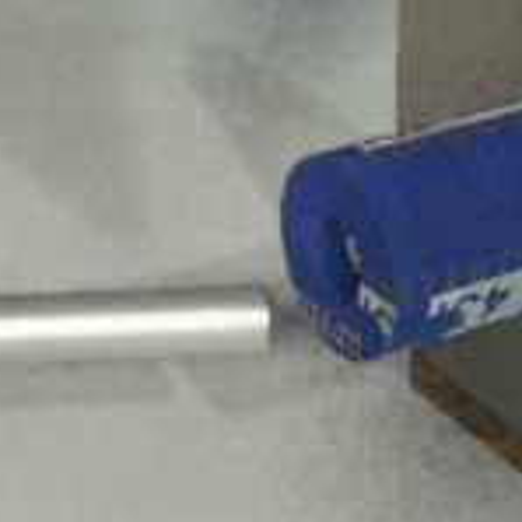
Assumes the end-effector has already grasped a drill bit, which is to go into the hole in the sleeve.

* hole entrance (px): (335, 258)
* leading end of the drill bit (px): (272, 317)
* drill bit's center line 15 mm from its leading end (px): (130, 323)
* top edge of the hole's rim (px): (322, 217)
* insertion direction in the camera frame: [0.87, -0.18, 0.45]
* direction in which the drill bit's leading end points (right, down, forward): [1.00, -0.04, 0.04]
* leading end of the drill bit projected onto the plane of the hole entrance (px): (283, 314)
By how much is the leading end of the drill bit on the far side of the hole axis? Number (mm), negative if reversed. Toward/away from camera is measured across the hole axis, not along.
14.4
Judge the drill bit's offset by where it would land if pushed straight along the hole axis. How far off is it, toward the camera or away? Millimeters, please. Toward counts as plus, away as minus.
-14.4 mm
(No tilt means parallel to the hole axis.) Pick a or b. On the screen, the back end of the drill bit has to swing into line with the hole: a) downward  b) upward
a
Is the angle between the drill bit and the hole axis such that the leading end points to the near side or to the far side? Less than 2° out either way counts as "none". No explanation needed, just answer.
near side
